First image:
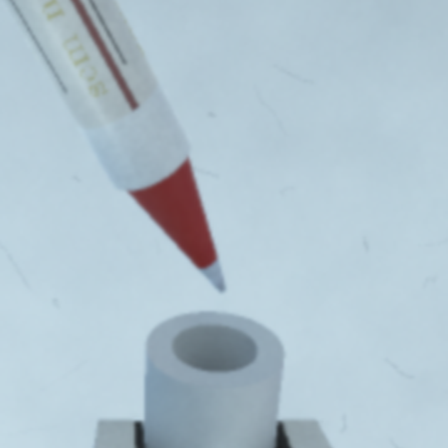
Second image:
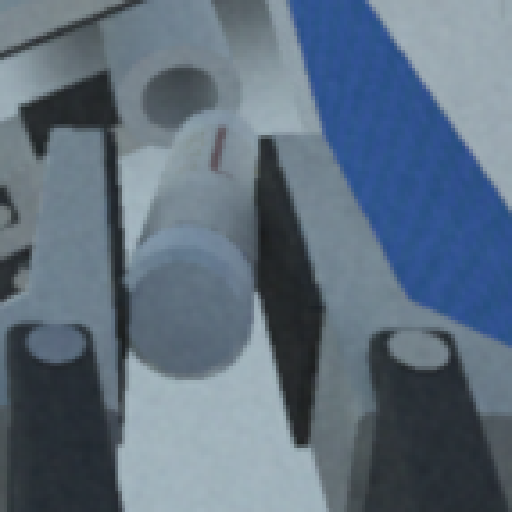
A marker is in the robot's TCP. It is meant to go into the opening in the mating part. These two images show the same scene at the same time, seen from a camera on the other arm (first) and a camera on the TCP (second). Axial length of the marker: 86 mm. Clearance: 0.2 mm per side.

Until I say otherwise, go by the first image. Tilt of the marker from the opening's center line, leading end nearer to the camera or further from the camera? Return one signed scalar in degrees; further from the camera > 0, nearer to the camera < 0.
11
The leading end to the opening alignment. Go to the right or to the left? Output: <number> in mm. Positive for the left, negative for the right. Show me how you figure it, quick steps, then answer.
Leading end at (223, 290), opening at (214, 347)
Gap along the axis ≈ 6.1 mm
Pushed straight in, it lands at (220, 326)
Its miss has a component of 4.6 px to the right
Scale that way ≈ 6.9 px/mm
Offset = 4.6 / 6.9 = 0.7 mm
Final answer: 0.7
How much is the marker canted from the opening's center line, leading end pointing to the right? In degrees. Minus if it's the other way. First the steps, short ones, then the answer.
Leading end at (223, 290)
30 mm back along its center line: (130, 125)
If it were straight, that would be at (237, 90)
The difference has a component of 103.4 px to the left
At about 7.73 px/mm, that's 103.4 / 7.73 = 13.4 mm
Its rear end leans asin(13.4 / 30) = 27° that way, so its leading end points to the right
Final answer: 27
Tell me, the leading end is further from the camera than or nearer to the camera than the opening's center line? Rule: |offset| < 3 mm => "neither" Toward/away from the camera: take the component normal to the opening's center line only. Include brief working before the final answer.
The first image: leading end at (223, 290), opening at (214, 347)
The second image: leading end at (224, 117), opening at (179, 98)
Let g be the gap along the axis, d the offset away from the first image's camera, and s the offset to the right in the first image
s ≈ 0.7 mm
In the first image it looks 8.3 mm out along the axis: 0.84 g + 0.55 d = 8.3
In the second image it looks 5.7 mm across the axis (right is positive): 0.99 d - 0.1 s = 5.7
Solving: g = 6.1 mm, d = 5.8 mm
Final answer: Further
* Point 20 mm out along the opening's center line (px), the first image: (223, 221)
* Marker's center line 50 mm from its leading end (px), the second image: (206, 205)
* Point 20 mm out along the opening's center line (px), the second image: (203, 179)
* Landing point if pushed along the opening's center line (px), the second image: (217, 94)
